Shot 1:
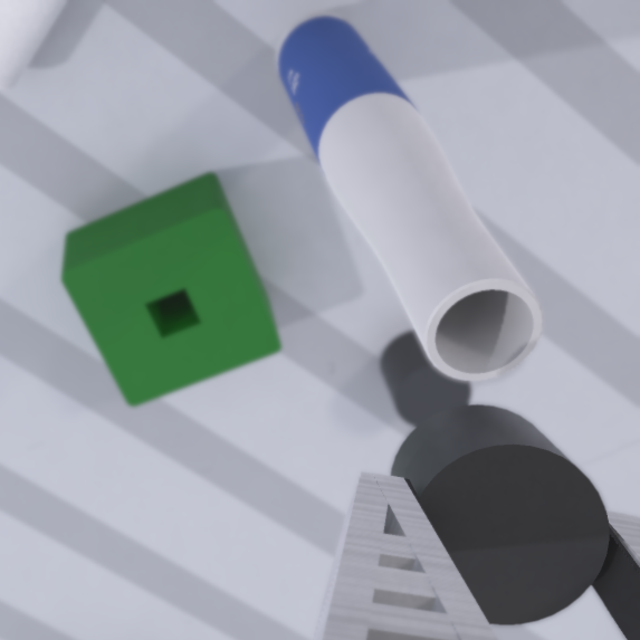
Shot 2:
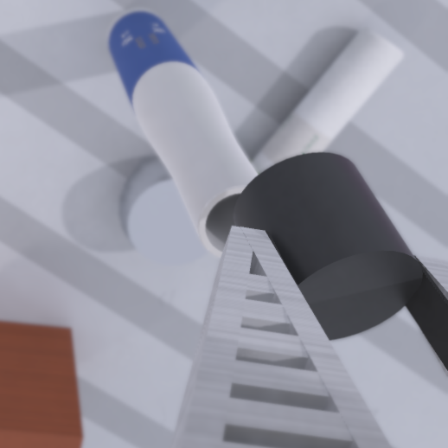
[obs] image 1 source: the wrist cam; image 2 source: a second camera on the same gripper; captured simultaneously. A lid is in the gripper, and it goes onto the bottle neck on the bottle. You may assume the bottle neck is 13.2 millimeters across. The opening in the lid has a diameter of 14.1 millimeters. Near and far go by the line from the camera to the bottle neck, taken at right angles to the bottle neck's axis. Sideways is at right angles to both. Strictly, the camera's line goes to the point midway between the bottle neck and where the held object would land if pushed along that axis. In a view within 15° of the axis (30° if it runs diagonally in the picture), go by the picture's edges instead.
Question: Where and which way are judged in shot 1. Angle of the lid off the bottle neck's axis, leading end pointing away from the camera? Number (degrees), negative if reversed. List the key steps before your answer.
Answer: Leading end at [472, 483]
10 mm back along its center line: [492, 512]
If it were straight, that would be at [501, 544]
The difference has a component of 27.9 px toward the camera
At about 7.61 px/mm, that's 27.9 / 7.61 = 3.7 mm
Its rear end leans asin(3.7 / 10) = 22° that way, so its leading end points away from the camera
Answer: +22

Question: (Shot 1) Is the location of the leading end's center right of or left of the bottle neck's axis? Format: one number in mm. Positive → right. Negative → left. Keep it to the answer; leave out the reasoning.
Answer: -8.4

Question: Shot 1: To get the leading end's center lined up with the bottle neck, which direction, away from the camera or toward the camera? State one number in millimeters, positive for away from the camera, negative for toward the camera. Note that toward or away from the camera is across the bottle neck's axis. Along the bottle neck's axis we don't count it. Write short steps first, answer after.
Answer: Shot 1: leading end at [472, 483], bottle neck at [484, 332]
Shot 2: leading end at [295, 198], bottle neck at [239, 224]
Let g be the gap along the axis, d the offset away from shot 1's camera, and s the offset to the right in shot 1
s ≈ -8.4 mm
In shot 1 it looks 13.5 mm out along the axis: 0.57 g + 0.82 d + 0.05 s = 13.5
In shot 2 it looks 0.3 mm out along the axis: 0.52 g - 0.86 d + 0.03 s = 0.3
Solving: g = 13.6 mm, d = 7.6 mm
Answer: -7.6
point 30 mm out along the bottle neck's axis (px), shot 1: [583, 498]
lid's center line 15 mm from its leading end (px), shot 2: [343, 285]
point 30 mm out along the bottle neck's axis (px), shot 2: [302, 337]
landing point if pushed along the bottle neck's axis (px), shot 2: [267, 159]
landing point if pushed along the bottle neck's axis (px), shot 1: [440, 413]

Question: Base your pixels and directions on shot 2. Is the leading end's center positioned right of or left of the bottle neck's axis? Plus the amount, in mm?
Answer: right, 3.0 mm

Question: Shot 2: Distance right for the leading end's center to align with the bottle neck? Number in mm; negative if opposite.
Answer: -3.0
